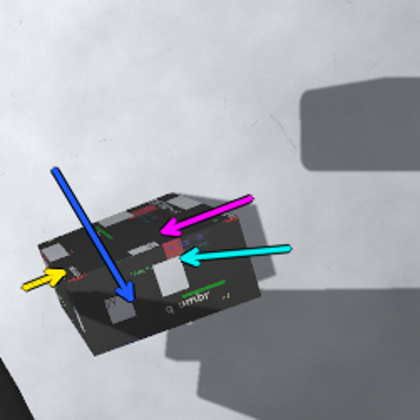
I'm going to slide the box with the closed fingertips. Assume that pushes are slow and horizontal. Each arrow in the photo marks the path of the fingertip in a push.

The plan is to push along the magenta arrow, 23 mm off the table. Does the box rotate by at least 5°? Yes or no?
Yes
